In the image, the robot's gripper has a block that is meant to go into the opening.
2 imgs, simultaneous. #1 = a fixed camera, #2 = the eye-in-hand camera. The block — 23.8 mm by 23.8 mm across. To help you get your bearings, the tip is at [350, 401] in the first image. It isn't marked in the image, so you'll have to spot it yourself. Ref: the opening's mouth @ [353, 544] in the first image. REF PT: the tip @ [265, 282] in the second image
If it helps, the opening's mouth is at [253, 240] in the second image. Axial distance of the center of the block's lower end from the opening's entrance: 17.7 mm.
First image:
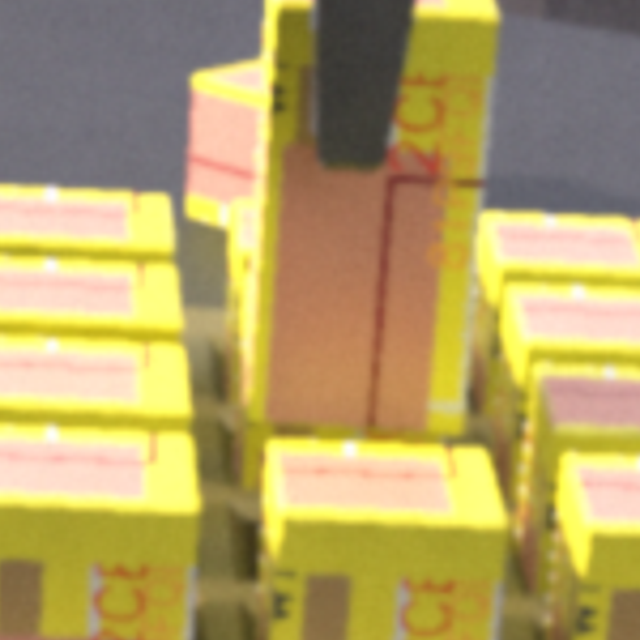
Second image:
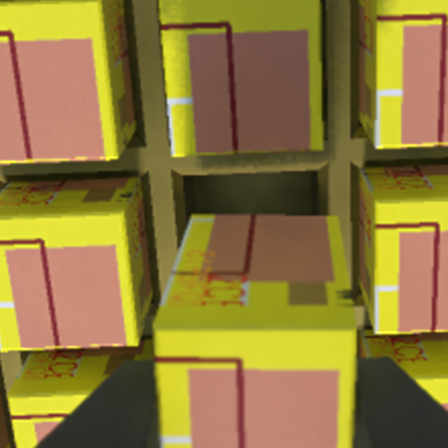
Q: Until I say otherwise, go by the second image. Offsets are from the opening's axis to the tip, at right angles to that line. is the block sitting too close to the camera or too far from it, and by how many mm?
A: too far from the camera, 1.7 mm
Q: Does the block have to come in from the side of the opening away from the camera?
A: Yes
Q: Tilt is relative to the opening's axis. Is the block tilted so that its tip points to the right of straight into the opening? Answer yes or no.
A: yes
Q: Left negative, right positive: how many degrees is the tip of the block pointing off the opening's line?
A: 2°
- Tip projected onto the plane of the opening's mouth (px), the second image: [264, 249]
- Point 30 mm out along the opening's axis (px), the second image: [253, 300]
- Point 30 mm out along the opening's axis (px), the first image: [373, 291]
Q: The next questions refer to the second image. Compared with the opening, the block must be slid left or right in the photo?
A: Left
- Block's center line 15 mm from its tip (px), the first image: [361, 270]
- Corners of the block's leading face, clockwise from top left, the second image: [195, 217], [334, 217], [331, 344], [200, 344]
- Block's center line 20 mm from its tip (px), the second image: [261, 330]
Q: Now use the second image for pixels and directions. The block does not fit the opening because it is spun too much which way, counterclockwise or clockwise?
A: clockwise
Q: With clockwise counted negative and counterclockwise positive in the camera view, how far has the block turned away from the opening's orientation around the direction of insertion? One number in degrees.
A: -2°
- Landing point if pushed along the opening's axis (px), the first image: [338, 549]
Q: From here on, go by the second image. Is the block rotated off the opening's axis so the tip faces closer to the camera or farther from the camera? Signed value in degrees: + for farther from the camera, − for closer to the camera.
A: 0
